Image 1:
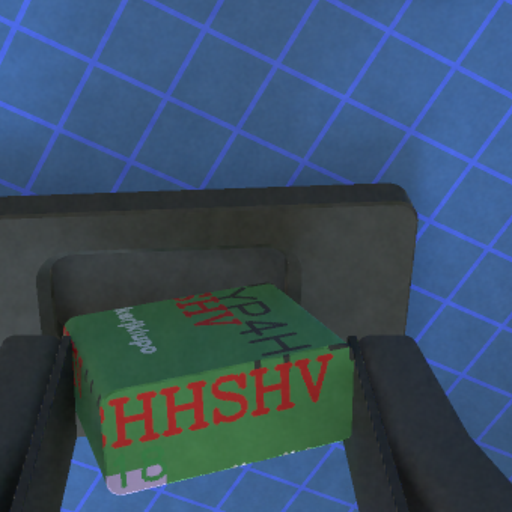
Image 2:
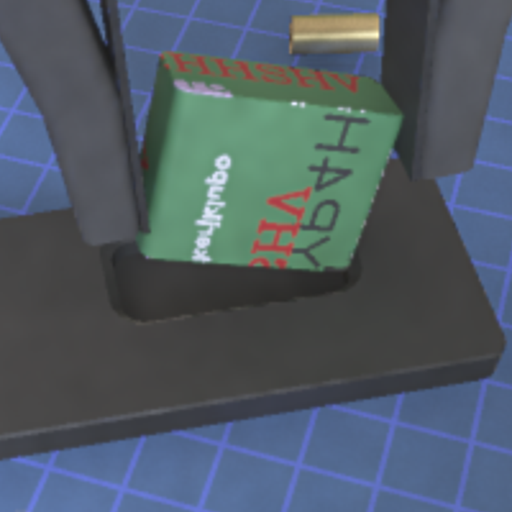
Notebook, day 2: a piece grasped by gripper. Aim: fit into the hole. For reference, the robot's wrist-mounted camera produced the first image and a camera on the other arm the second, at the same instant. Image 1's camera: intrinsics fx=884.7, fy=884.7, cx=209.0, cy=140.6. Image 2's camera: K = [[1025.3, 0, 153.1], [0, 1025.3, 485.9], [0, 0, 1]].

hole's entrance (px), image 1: (170, 304)
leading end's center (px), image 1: (176, 341)
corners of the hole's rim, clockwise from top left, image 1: (46, 262), (291, 253), (287, 343), (55, 353)
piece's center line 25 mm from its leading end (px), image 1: (229, 409)
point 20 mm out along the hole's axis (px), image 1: (174, 385)
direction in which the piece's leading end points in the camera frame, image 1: [-0.33, -0.17, 0.93]
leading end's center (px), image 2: (238, 242)
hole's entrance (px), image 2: (229, 258)
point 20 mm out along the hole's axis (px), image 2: (234, 171)
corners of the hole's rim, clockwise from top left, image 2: (107, 237), (327, 203), (356, 281), (124, 318)
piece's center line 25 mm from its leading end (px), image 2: (279, 97)
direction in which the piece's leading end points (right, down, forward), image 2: [-0.19, 0.73, 0.66]
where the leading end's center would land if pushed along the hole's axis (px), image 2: (236, 269)
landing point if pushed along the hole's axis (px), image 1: (175, 316)
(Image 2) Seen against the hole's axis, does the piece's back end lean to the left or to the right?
right
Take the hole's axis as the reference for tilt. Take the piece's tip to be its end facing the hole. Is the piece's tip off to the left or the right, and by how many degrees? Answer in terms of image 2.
The left, 11°
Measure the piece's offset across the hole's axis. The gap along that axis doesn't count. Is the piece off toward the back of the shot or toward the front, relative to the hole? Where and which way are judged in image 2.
Toward the front
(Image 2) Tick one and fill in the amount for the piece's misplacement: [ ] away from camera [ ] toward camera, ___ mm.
Toward camera, 2.3 mm
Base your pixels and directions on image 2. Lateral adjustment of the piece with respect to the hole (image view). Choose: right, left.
Left
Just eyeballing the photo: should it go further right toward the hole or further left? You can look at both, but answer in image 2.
It should go further left.
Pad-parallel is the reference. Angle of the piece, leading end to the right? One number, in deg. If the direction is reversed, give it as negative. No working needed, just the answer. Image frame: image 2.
-19
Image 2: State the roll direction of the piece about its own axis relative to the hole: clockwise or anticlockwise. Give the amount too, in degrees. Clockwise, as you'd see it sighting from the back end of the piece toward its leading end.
0°
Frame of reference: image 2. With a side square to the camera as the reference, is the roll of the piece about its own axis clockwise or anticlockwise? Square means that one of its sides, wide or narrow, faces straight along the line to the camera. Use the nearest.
anticlockwise
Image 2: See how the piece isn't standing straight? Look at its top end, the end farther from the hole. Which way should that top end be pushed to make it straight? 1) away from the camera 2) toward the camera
2
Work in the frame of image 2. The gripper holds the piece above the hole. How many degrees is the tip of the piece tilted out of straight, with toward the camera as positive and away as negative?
+19°
